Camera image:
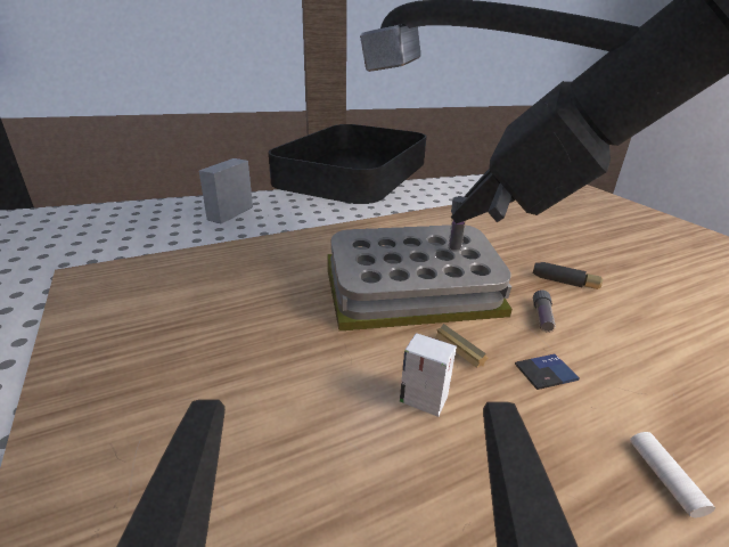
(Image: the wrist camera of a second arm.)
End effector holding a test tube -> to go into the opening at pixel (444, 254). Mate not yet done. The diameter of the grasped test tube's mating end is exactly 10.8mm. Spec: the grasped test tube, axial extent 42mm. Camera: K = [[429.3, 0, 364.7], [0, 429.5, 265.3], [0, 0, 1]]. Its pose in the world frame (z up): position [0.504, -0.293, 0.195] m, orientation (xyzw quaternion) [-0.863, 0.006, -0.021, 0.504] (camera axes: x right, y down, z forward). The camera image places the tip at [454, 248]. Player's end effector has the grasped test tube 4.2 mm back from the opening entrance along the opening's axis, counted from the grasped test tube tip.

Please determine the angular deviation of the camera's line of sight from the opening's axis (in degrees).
56.4

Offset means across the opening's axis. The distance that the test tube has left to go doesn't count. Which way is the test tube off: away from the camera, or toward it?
away

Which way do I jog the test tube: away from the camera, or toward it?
toward

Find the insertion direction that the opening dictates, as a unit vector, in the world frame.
[-0.02, 0.12, -0.99]

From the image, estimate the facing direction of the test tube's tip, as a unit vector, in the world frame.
[0.01, 0.02, -1.00]

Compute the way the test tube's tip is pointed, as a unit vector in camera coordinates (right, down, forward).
[-0.02, 0.86, 0.51]

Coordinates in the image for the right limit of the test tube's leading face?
[460, 249]

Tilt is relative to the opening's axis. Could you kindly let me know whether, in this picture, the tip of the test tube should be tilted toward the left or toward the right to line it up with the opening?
The tip should be tilted toward the left.

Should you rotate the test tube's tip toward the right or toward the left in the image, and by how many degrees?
Toward the left, 3.2°

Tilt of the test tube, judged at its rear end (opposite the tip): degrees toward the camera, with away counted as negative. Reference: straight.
-5.4°

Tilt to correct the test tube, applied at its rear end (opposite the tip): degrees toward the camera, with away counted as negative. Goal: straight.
5.4°

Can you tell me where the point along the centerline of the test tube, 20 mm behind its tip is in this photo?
[458, 225]
